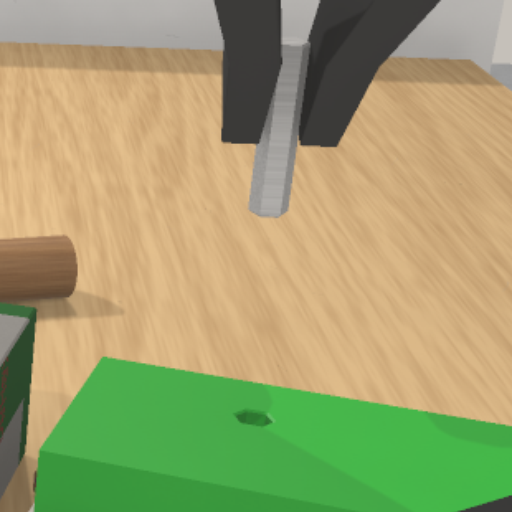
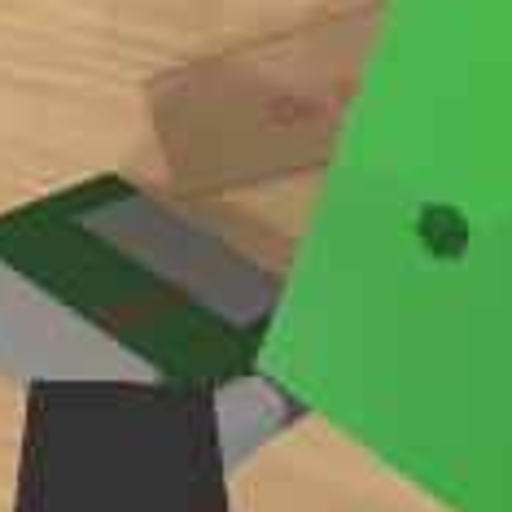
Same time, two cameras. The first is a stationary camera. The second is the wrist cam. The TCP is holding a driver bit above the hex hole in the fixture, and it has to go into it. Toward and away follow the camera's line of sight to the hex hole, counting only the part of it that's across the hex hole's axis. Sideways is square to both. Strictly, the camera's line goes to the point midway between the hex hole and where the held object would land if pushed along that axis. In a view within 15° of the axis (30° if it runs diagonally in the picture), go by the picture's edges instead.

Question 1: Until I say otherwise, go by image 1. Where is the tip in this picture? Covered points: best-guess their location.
[267, 212]
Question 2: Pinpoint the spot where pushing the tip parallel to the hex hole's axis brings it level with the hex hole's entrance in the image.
[237, 424]
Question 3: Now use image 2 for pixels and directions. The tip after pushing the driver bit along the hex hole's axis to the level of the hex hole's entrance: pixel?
[465, 268]
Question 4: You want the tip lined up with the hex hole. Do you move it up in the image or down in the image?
Up
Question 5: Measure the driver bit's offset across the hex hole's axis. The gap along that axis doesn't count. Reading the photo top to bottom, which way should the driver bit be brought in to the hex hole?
Toward the top
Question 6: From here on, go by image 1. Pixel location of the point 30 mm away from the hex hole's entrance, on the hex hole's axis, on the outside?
[276, 270]
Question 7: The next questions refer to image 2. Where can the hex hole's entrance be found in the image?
[442, 231]
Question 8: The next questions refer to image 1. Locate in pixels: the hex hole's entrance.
[254, 417]
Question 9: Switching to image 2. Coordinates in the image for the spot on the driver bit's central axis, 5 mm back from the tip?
[230, 424]
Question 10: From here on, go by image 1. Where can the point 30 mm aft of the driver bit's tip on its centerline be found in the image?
[289, 45]
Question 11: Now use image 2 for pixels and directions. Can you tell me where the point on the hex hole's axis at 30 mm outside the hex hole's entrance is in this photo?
[302, 317]
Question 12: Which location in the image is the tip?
[259, 403]
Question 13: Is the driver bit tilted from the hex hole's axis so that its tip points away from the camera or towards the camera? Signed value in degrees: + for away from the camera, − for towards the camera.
+1.1
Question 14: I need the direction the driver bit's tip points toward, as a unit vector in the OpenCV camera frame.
[0.62, -0.25, 0.74]
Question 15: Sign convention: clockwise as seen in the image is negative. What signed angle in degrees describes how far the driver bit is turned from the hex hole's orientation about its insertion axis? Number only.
15.3
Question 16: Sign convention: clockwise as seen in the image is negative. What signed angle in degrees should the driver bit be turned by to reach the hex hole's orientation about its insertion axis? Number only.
-15.3
